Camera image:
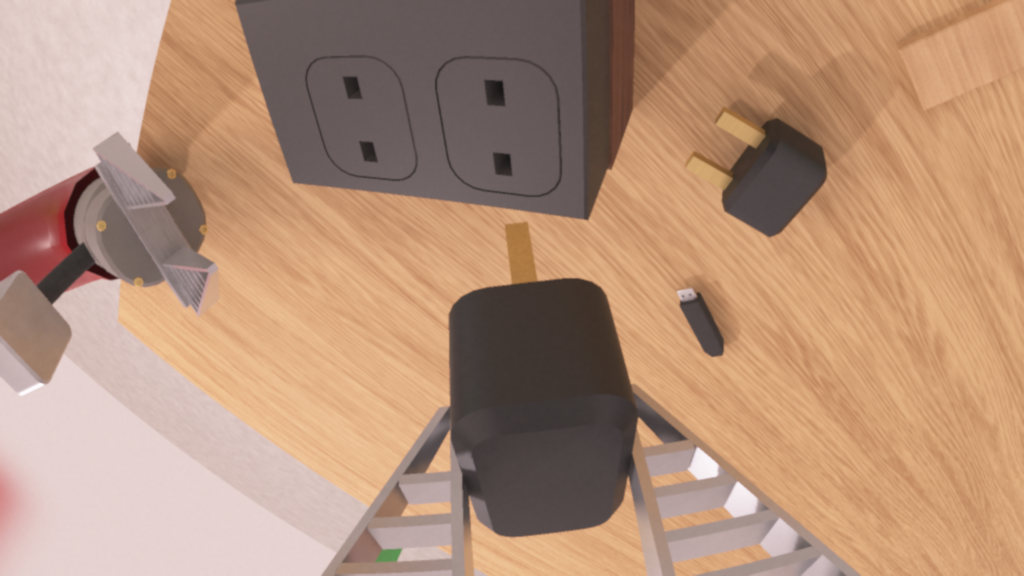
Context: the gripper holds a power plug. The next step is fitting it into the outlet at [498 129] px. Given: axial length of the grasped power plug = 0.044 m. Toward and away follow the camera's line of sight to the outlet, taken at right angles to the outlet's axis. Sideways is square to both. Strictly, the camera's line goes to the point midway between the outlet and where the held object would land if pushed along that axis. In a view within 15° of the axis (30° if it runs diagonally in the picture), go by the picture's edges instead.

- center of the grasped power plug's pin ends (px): (521, 280)
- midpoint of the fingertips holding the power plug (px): (538, 404)
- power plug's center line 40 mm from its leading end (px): (547, 469)
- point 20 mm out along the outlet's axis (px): (470, 170)
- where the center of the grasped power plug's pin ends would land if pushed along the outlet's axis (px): (585, 140)
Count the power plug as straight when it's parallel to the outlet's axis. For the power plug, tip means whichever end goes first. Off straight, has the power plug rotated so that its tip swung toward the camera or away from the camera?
Away from the camera
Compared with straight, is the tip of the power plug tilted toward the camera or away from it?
The tip is tilted 12° away from the camera.
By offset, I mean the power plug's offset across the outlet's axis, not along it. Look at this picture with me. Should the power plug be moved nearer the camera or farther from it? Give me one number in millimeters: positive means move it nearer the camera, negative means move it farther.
-10.7 mm
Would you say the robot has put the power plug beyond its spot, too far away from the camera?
No
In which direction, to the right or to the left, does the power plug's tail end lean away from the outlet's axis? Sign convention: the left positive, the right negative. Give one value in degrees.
-20
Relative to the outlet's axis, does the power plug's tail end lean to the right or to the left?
right
